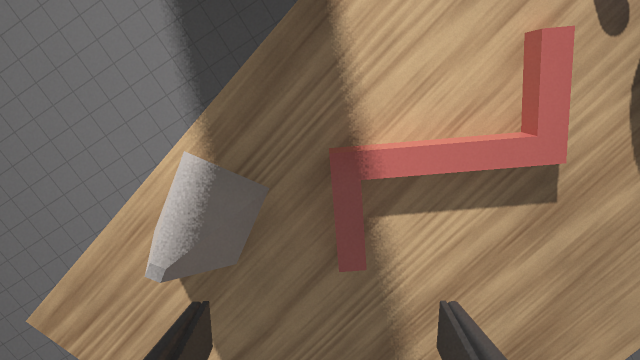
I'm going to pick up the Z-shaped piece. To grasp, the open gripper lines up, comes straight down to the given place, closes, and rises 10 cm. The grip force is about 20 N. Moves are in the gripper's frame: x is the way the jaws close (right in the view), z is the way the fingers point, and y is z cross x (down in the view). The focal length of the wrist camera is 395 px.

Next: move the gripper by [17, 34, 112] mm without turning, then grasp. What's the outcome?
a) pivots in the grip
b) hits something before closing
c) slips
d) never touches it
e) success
e
